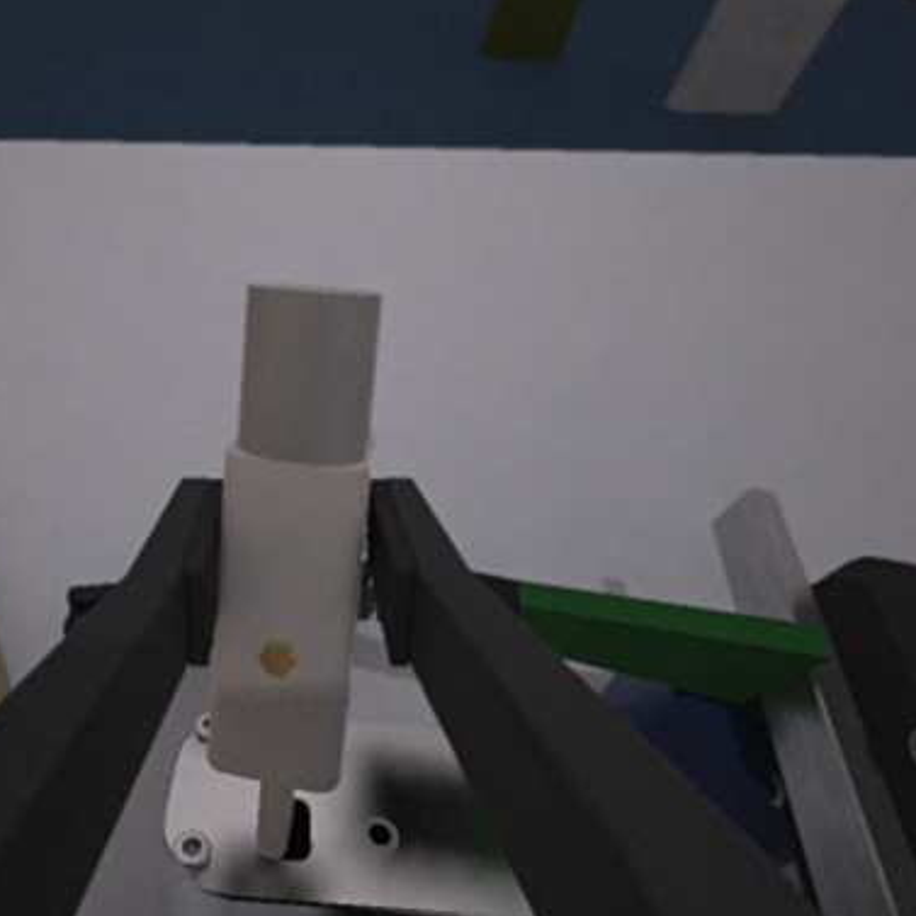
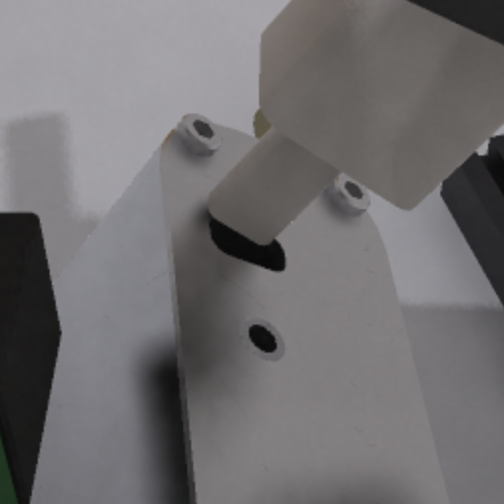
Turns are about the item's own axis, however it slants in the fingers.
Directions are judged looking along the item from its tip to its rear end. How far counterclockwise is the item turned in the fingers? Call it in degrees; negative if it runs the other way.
10
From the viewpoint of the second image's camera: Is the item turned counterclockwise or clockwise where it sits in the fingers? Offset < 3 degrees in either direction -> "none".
clockwise
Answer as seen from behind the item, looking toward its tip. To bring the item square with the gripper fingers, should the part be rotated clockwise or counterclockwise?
counterclockwise
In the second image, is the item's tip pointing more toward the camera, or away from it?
away
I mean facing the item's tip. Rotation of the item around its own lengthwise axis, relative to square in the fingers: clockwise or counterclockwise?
counterclockwise
